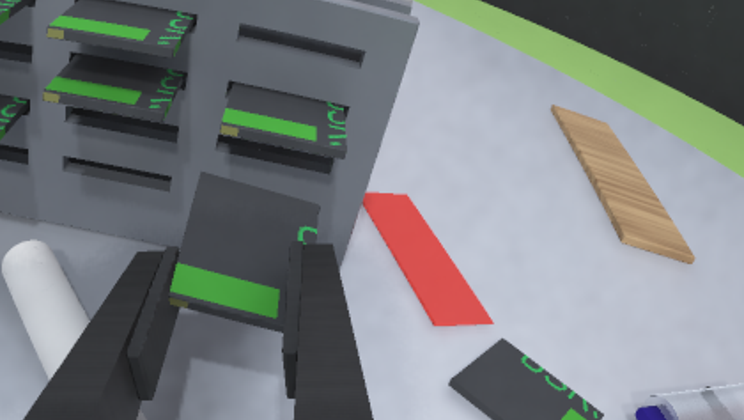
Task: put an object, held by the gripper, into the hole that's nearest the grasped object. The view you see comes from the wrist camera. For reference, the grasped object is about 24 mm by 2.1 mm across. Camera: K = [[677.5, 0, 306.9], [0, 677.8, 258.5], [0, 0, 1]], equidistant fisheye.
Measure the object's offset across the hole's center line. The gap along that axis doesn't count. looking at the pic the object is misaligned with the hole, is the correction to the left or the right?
to the right
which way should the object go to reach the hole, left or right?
right
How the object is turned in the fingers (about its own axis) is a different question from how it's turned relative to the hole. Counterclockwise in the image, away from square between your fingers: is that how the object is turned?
No
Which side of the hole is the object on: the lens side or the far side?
the lens side
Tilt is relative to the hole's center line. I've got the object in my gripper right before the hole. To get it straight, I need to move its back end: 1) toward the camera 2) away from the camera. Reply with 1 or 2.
1
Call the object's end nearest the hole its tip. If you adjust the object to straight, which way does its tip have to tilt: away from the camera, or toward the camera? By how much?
Away from the camera, 10.1 degrees
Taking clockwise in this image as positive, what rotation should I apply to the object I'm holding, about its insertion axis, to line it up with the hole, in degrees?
-5.6°
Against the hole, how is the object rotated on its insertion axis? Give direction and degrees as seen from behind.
Clockwise 5.6°
